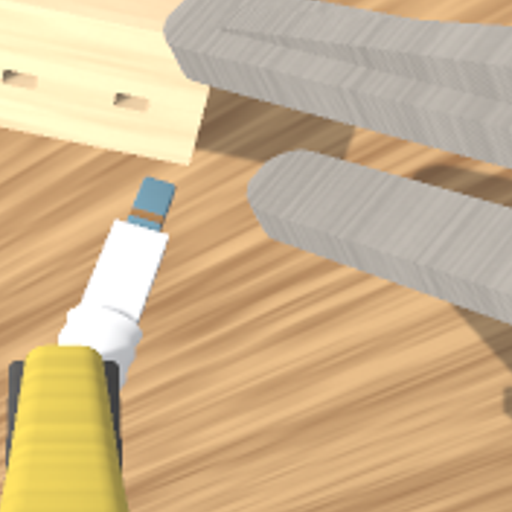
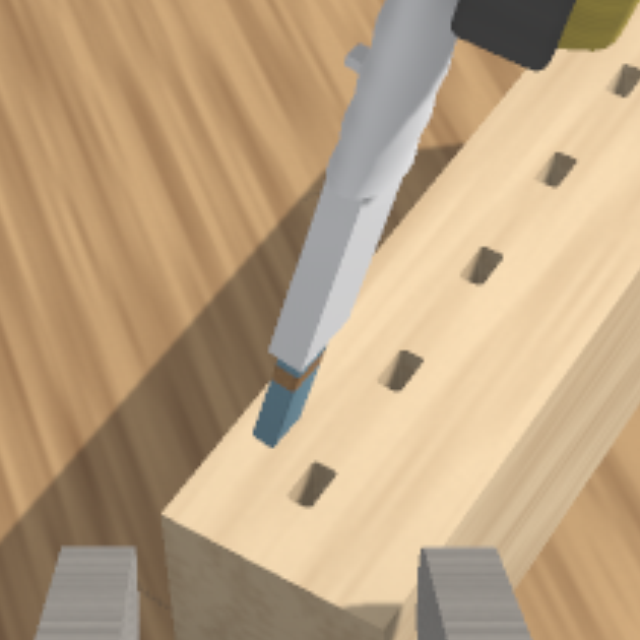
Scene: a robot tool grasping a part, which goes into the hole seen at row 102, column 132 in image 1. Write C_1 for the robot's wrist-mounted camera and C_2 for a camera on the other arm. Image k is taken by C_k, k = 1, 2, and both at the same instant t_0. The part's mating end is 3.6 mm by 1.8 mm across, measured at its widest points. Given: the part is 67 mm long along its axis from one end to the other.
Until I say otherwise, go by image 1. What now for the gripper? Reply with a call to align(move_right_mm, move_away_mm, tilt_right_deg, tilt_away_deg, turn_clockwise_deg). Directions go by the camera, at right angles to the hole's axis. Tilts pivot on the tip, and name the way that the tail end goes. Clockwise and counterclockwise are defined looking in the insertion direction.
align(-4.6, -0.1, 7, 12, 0)
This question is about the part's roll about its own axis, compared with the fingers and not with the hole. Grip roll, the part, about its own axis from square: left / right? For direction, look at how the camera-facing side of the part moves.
Right
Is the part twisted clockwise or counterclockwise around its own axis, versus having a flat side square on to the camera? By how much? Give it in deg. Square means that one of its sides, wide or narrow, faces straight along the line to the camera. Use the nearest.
Unclear from this view: probably between 6° clockwise and 22° counterclockwise. I'd look again from closer, or from another side.
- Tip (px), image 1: (159, 185)
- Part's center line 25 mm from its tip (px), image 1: (105, 325)
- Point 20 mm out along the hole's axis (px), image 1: (106, 236)
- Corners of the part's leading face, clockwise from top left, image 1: (147, 176), (175, 184), (172, 195), (144, 187)
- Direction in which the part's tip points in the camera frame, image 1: [0.25, -0.66, 0.71]
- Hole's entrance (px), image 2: (312, 484)
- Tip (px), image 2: (275, 428)
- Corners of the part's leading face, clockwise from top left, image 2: (277, 408), (296, 421), (272, 449), (253, 436)
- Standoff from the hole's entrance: 11.5 mm
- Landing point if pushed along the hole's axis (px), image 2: (278, 528)
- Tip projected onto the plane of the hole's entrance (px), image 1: (172, 110)
